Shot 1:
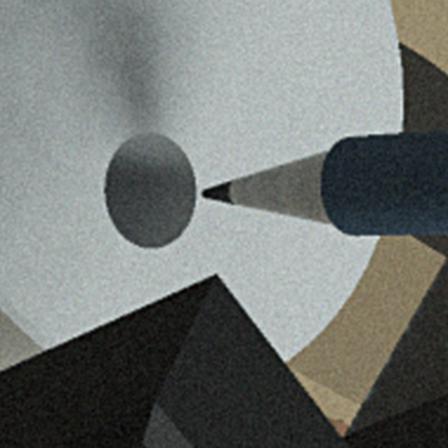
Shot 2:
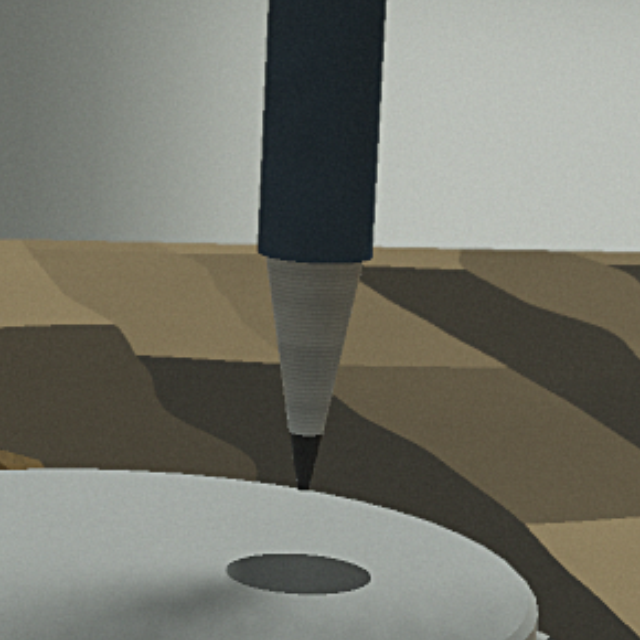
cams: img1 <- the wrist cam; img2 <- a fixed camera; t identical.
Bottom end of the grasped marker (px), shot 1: (204, 193)
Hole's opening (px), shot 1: (152, 190)
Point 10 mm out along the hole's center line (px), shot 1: (201, 188)
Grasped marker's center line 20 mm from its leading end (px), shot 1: (312, 188)
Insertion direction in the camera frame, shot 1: [-0.85, 0.04, 0.53]
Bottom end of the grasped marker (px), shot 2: (303, 489)
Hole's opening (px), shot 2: (298, 573)
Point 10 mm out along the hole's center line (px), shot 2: (303, 488)
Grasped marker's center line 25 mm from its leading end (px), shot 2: (314, 273)
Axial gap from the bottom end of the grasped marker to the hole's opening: 9.6 mm
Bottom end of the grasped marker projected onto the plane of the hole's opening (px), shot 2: (298, 570)
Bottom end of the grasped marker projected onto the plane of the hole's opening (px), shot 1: (157, 195)

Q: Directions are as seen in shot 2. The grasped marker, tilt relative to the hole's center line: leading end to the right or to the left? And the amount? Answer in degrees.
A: 1 degree right

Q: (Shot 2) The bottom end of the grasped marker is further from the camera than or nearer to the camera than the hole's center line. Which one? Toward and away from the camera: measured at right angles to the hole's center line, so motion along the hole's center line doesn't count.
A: Further

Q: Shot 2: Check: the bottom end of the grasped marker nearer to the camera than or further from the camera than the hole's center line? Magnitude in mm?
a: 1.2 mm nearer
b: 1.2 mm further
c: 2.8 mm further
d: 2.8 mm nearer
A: b

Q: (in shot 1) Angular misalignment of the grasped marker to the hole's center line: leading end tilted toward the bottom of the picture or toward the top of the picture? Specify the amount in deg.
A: 0 degrees
